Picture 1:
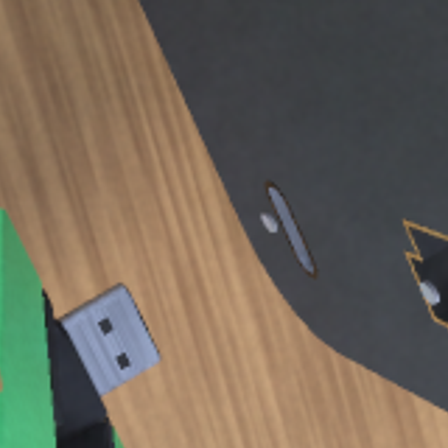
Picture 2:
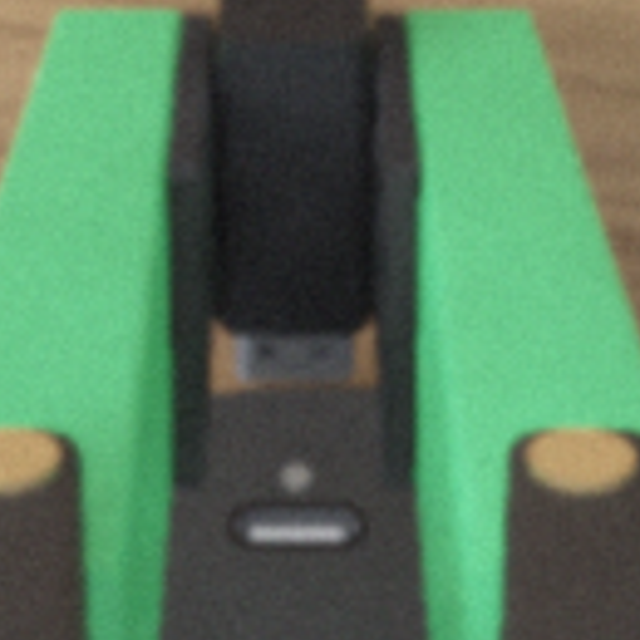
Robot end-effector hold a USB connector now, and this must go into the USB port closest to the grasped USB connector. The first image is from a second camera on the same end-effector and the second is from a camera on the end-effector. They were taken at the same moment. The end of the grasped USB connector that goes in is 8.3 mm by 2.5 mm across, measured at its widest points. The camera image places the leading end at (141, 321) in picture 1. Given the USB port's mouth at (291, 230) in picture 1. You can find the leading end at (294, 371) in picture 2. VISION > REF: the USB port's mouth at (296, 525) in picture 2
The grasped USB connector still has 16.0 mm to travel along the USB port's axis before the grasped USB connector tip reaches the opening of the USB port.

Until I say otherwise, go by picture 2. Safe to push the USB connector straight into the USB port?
Yes. It's lined up and straight, so slide it straight in.
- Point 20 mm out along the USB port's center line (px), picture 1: (101, 341)
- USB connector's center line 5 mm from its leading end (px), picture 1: (93, 349)
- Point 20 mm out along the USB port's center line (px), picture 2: (296, 328)
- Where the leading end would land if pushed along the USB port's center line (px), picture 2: (294, 526)
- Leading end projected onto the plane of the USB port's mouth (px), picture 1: (293, 232)
